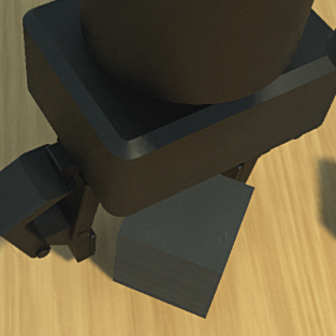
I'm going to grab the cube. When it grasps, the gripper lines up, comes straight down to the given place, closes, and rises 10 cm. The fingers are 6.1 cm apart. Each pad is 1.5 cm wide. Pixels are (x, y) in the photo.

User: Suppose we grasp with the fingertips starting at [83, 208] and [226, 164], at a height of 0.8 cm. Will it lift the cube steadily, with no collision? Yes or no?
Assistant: No
